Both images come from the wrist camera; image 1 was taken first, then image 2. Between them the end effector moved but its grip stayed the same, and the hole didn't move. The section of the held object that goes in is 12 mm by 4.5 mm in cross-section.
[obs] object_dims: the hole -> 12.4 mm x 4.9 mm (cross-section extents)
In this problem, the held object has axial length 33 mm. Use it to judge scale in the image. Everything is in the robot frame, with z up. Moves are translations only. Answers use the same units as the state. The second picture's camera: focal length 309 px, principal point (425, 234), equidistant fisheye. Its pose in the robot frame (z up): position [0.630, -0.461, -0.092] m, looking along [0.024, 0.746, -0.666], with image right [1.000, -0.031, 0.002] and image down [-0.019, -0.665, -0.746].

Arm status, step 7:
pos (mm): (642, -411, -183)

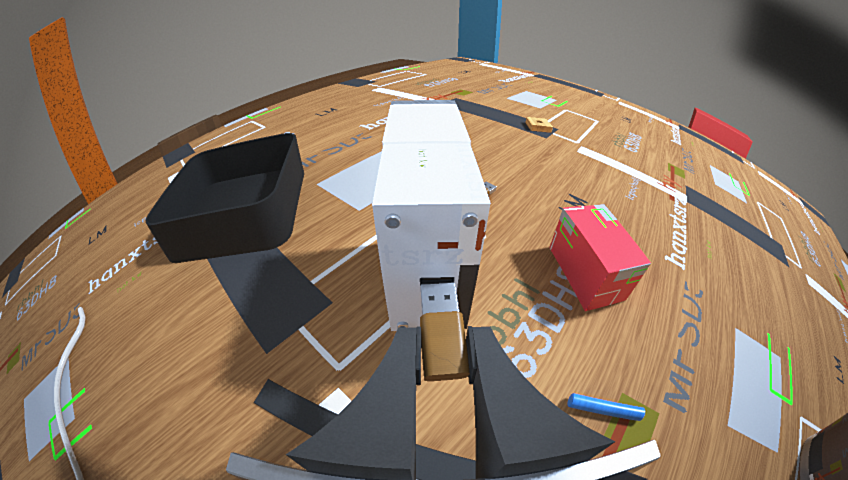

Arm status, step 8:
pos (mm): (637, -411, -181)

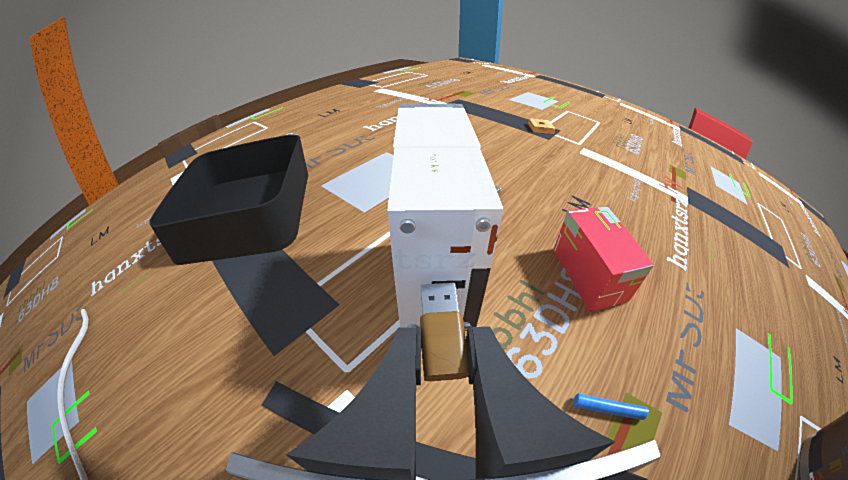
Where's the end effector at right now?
(637, -411, -181)
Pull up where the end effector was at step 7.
(642, -411, -183)
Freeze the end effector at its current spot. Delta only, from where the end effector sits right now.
(0, 0, 0)
